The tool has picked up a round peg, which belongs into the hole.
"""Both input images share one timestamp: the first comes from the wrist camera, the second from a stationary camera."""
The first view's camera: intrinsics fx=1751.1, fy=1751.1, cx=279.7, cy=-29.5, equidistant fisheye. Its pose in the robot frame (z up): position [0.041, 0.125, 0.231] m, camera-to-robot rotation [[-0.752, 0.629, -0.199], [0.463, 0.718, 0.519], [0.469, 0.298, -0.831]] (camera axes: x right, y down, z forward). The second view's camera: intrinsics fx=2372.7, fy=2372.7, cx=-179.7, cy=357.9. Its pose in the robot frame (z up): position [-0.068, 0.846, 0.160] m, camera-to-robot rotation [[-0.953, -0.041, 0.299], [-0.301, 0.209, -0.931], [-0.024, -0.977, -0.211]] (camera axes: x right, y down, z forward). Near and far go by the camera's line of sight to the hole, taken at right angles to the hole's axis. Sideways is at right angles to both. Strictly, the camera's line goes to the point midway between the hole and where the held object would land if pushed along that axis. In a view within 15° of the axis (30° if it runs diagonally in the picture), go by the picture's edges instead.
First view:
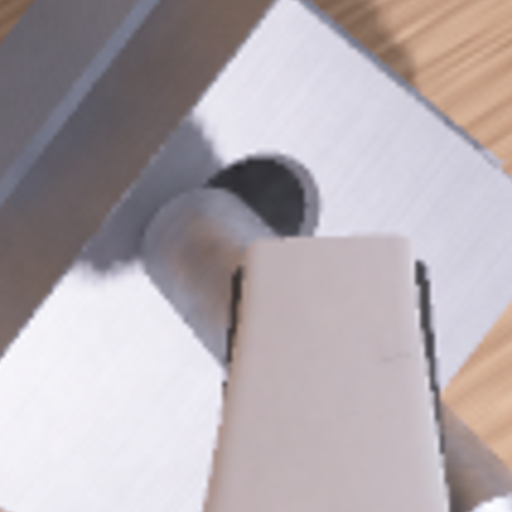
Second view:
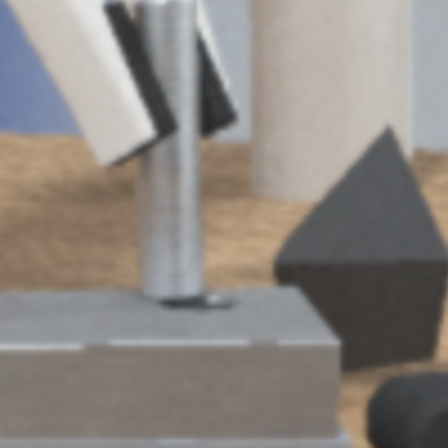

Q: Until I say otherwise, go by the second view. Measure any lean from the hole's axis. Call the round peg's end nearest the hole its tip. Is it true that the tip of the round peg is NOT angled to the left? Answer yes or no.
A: yes
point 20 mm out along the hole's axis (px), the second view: (200, 222)
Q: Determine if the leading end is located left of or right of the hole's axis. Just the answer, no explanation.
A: left
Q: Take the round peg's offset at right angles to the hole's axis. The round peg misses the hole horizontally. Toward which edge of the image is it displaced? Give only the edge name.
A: left
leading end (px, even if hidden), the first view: (194, 238)
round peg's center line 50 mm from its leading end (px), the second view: (166, 96)
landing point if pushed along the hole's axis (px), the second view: (172, 297)
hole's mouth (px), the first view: (253, 223)
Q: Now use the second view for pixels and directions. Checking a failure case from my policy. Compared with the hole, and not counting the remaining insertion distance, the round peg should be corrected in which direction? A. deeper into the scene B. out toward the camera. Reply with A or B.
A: B
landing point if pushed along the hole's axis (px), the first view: (193, 237)
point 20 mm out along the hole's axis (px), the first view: (327, 289)
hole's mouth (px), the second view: (199, 302)
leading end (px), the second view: (172, 296)
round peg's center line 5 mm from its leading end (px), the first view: (209, 255)
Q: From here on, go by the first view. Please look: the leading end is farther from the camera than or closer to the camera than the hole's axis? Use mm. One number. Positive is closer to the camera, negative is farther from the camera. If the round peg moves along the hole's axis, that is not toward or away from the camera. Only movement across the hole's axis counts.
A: 5.7
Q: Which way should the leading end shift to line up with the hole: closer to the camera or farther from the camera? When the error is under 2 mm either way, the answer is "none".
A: farther
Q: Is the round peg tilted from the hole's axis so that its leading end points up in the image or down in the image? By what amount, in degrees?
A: up, 2.1 deg
